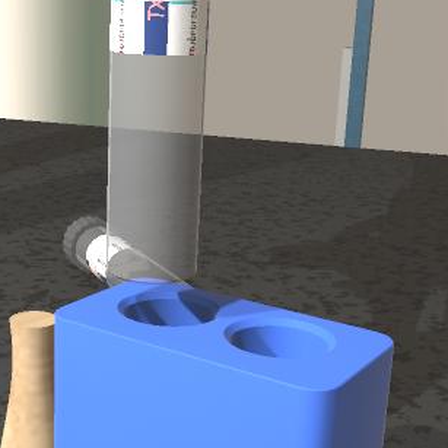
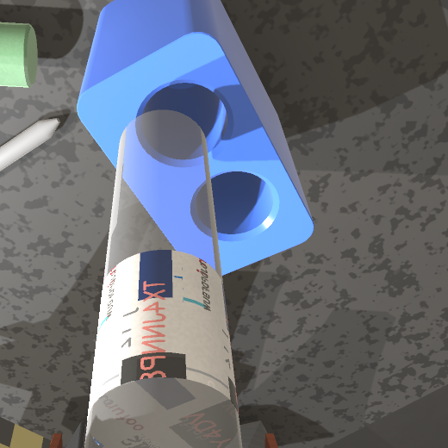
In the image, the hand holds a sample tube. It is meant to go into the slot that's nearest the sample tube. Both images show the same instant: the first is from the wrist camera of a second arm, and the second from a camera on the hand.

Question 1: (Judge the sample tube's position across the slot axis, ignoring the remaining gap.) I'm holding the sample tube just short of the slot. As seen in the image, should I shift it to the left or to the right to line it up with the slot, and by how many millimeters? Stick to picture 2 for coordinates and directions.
To the right, 6.4 mm
